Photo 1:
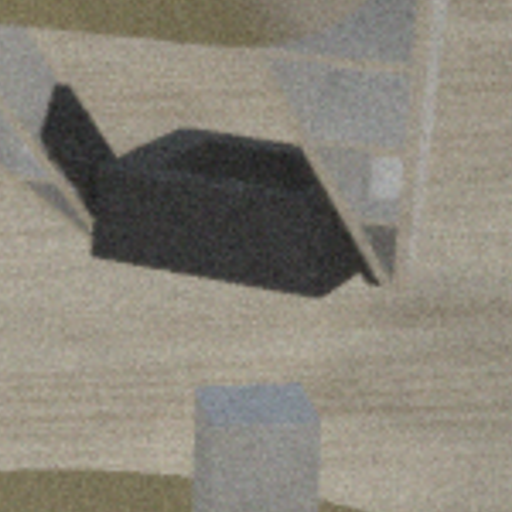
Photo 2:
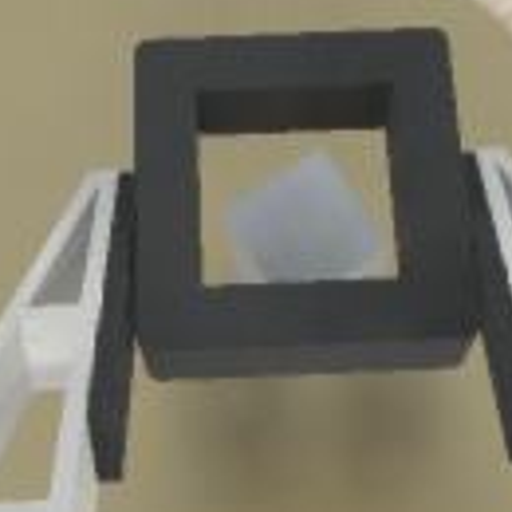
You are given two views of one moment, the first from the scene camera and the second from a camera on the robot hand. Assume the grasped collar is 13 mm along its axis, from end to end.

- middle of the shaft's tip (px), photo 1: [257, 404]
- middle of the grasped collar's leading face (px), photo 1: [244, 253]
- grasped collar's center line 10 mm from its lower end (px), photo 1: [252, 184]
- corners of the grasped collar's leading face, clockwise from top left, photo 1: [86, 257], [174, 210], [398, 249], [321, 300]
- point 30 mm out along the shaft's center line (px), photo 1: [263, 205]
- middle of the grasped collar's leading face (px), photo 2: [297, 221]
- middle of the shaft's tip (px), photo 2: [304, 228]
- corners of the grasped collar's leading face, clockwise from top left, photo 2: [141, 87], [434, 75], [467, 368], [145, 382]
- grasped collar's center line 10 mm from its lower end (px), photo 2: [299, 189]
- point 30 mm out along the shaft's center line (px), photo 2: [302, 166]
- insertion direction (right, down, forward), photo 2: [0.05, 0.37, 0.93]
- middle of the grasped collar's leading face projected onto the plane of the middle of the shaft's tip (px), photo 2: [300, 265]
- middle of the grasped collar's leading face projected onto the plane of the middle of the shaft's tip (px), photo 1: [240, 414]

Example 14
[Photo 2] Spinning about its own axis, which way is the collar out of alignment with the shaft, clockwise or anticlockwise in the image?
It's out clockwise.

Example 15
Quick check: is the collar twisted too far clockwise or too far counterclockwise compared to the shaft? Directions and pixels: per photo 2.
clockwise

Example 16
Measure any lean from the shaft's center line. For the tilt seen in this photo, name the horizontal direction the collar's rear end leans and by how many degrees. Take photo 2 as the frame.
Right, 2°

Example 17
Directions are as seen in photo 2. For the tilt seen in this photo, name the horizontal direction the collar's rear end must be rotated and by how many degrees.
Left, 2°

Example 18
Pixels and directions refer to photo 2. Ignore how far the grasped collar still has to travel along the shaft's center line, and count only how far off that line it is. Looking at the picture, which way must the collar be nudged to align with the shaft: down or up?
Up

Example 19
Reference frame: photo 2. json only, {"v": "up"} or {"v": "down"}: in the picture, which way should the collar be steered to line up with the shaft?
{"v": "up"}

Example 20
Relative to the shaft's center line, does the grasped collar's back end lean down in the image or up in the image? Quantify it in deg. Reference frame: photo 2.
up, 6°

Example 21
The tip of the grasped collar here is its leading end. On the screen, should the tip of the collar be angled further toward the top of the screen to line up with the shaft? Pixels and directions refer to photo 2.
Yes
